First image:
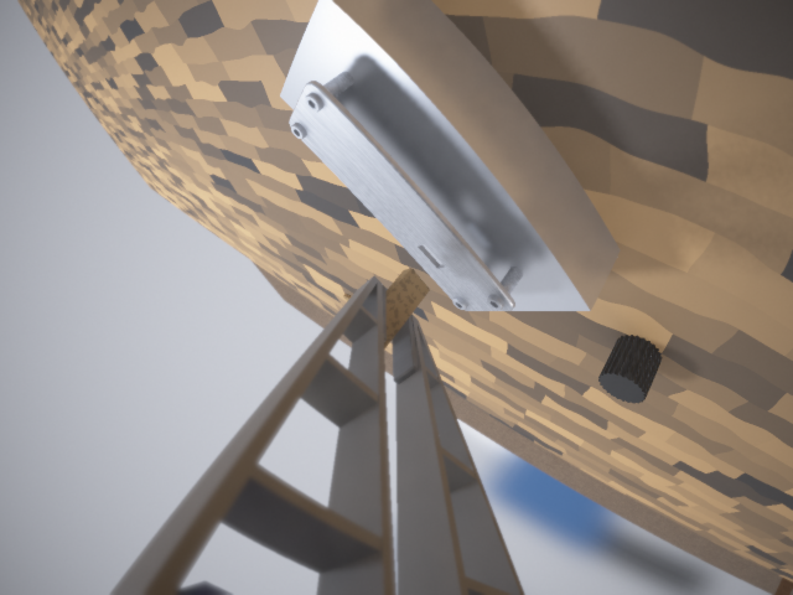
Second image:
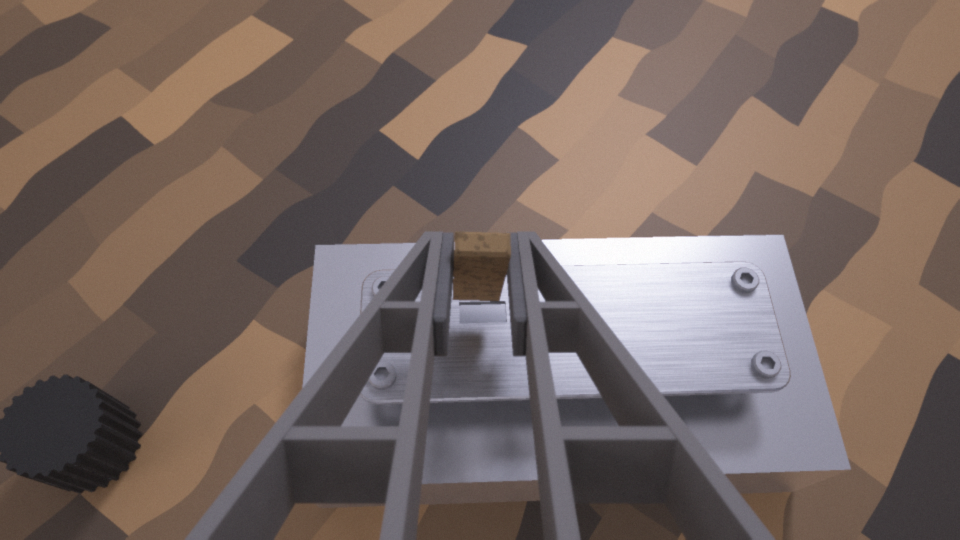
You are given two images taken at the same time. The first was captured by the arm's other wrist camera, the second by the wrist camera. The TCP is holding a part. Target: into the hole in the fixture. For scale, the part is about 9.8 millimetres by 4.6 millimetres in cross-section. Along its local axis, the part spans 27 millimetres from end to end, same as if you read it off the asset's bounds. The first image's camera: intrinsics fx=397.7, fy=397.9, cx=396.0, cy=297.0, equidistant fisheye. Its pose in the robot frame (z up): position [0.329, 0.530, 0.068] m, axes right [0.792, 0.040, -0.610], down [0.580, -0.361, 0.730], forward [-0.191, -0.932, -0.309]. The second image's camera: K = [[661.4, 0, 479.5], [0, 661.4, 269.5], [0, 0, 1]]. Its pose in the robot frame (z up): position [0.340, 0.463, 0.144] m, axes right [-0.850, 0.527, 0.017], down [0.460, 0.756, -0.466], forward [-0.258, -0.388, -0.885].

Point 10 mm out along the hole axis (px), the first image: (413, 278)
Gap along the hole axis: 8.6 mm
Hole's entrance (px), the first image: (431, 256)
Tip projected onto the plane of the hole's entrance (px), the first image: (432, 260)

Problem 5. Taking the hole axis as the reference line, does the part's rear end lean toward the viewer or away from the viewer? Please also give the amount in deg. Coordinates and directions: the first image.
Toward, 8°

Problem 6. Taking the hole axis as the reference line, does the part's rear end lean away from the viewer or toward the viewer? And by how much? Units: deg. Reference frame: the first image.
Toward, 8°
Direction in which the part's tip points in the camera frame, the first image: [0.57, -0.70, 0.44]
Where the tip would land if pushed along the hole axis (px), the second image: (475, 308)
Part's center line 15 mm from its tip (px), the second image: (479, 266)
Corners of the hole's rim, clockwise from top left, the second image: (459, 302), (505, 300), (506, 322), (459, 323)

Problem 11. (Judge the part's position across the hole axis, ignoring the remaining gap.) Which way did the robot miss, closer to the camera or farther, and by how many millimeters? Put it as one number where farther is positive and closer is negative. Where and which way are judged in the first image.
+1.4 mm

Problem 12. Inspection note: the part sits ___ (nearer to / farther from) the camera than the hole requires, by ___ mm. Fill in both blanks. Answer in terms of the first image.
Farther from, 1.4 mm
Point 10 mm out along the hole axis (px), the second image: (483, 292)
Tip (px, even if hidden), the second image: (476, 291)
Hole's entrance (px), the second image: (482, 312)
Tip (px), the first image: (417, 278)
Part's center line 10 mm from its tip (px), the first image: (400, 300)

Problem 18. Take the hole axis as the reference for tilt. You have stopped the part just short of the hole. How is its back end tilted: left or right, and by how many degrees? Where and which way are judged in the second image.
Right, 2°

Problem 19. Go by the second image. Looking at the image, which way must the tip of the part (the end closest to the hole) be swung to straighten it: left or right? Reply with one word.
right
